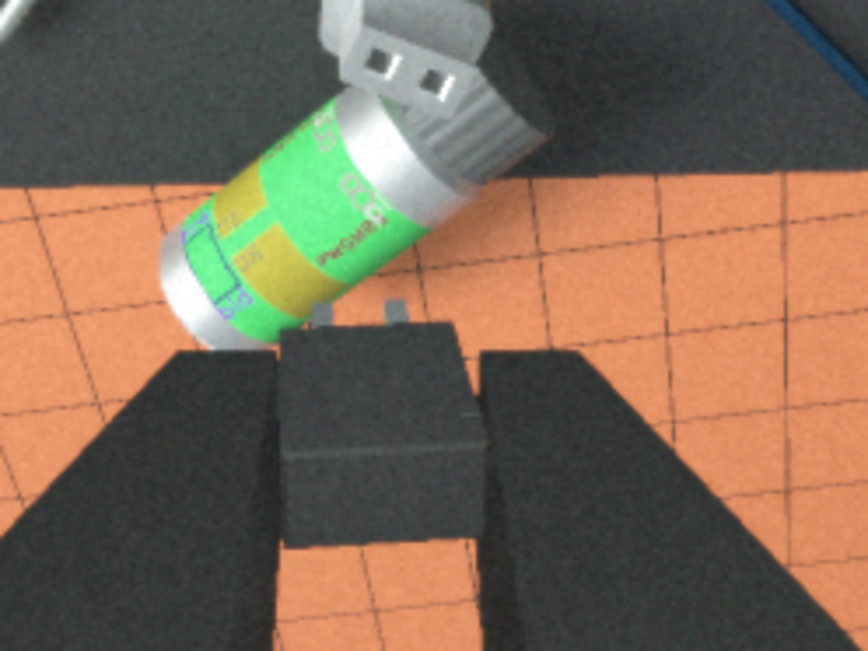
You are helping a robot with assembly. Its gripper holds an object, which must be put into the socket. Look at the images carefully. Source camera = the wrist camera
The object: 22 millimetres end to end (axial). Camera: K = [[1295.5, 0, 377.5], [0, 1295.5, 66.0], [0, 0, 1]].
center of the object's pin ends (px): (358, 310)
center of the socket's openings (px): (407, 73)
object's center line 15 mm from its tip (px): (375, 428)
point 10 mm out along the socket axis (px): (409, 132)
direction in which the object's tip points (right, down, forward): [-0.08, -0.28, 0.96]
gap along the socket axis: 26.7 mm
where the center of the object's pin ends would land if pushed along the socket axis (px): (362, 119)
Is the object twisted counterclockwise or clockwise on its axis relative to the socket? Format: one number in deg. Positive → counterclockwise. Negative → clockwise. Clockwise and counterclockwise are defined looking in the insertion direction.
+23
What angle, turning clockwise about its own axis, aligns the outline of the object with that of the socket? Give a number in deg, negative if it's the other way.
+23
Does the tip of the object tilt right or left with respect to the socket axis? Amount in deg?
5 degrees left
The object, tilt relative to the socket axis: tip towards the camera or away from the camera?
away
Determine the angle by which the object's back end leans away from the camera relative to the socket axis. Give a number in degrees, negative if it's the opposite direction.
-11
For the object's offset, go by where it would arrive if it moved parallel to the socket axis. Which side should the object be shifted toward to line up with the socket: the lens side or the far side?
the lens side
